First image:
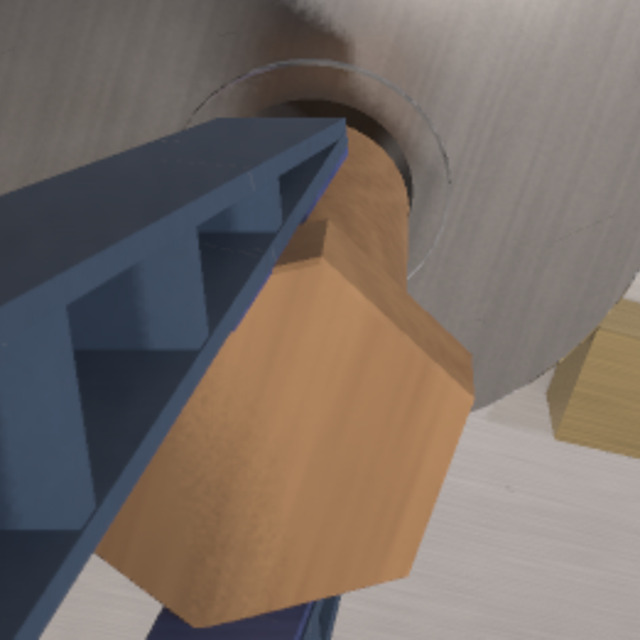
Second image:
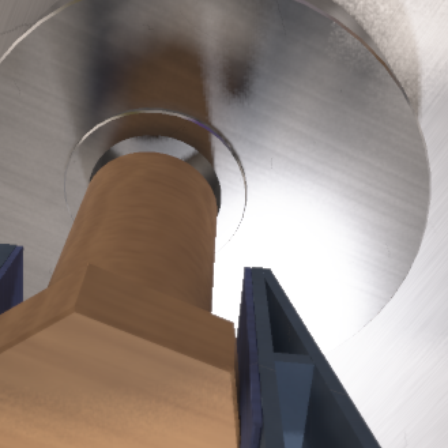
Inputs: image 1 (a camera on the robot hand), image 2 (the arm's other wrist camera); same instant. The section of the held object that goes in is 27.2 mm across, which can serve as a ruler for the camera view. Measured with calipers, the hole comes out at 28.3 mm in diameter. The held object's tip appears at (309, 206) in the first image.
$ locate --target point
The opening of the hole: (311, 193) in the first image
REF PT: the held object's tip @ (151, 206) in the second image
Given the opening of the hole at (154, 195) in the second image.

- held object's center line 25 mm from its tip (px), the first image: (291, 289)
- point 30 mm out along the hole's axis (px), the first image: (291, 291)
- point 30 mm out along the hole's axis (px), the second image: (135, 282)
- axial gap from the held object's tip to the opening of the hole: 4.4 mm
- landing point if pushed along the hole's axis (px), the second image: (154, 195)
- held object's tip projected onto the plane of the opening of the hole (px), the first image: (312, 194)
